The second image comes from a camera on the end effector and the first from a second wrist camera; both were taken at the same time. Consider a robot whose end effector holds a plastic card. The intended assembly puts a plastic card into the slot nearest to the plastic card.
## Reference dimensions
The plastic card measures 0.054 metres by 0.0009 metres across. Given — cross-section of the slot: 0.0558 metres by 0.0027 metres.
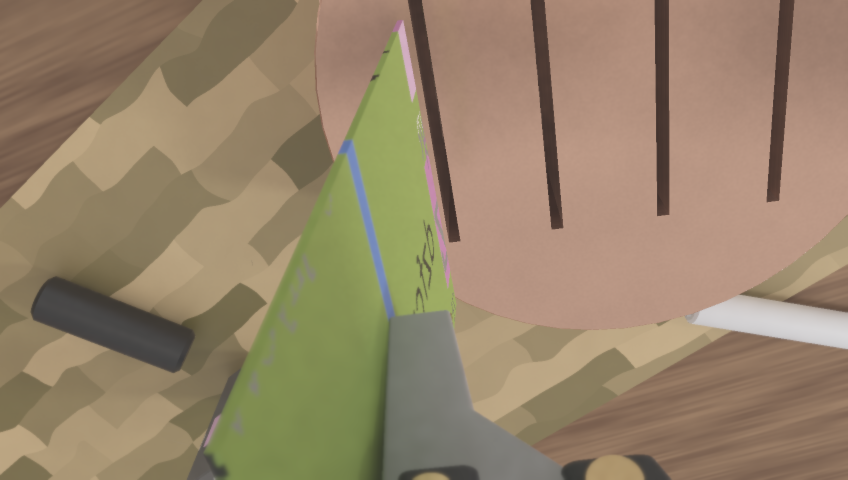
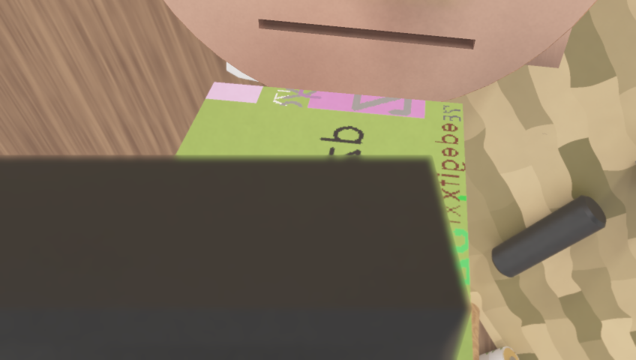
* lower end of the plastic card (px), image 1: [430, 176]
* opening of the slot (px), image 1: [435, 126]
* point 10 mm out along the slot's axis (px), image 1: [434, 144]
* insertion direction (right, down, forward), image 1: [0.04, -0.49, 0.87]
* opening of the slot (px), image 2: [363, 33]
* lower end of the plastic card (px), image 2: [334, 93]
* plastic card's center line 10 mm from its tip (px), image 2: [328, 122]
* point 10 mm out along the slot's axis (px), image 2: [357, 51]
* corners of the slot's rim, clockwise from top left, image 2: [258, 18], [475, 39], [473, 49], [258, 28]
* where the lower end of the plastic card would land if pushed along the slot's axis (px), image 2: [355, 33]
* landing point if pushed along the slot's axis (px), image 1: [433, 117]

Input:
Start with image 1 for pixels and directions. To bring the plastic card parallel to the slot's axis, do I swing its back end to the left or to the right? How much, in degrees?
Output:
right, 3°

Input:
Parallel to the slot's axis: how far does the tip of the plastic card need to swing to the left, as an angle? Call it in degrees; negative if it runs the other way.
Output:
3

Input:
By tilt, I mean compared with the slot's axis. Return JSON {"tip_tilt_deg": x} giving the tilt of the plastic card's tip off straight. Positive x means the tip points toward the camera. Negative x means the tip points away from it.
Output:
{"tip_tilt_deg": 3}

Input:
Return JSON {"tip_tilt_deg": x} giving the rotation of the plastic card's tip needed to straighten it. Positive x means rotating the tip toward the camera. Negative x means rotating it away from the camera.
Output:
{"tip_tilt_deg": -3}

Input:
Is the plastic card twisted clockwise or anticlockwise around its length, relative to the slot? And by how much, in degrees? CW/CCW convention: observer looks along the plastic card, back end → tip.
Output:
0°

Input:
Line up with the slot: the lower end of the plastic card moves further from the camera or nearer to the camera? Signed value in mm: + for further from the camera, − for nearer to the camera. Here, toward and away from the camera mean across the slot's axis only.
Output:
2.0

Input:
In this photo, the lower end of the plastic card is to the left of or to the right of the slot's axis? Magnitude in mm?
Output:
left, 0.5 mm

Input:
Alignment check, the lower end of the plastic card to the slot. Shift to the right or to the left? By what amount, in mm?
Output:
right, 0.5 mm

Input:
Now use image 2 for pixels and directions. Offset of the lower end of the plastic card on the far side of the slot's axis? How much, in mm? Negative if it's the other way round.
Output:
0.5

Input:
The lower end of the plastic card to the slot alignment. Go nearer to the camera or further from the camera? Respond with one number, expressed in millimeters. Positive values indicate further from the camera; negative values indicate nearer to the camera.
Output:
-0.5
